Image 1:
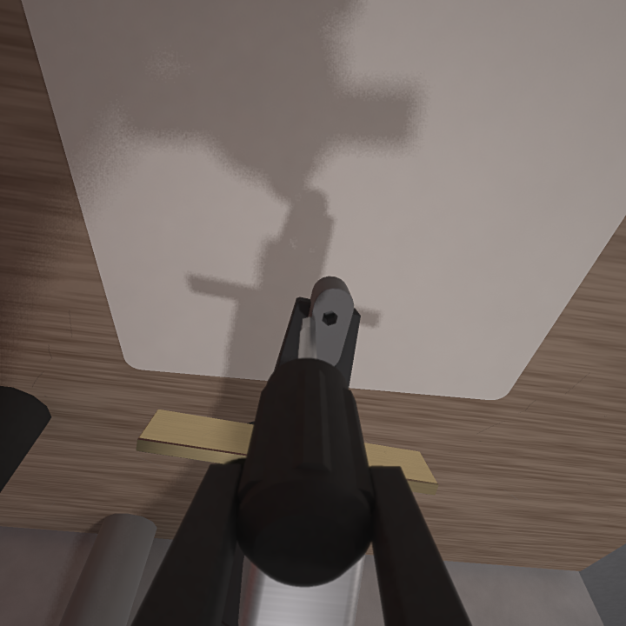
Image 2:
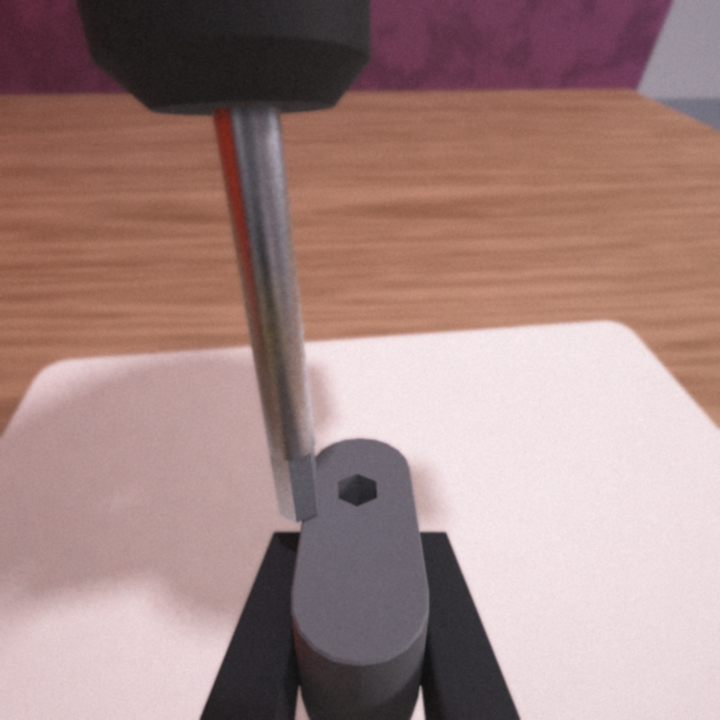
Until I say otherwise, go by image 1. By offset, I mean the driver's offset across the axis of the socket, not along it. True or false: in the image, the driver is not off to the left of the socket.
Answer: False

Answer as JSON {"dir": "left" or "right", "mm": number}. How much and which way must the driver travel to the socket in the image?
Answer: {"dir": "right", "mm": 8}

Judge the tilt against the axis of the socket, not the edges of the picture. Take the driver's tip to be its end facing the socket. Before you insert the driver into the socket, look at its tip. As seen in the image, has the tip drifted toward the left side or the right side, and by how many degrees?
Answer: The right side, 2 degrees

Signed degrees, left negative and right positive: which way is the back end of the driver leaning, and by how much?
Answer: -2°

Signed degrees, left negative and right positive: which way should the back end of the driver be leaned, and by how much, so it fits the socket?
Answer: +2°

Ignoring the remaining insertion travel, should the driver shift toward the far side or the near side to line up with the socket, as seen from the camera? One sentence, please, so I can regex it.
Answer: It should shift toward the near side.

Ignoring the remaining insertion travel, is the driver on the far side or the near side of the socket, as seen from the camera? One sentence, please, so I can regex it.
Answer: It is on the far side.
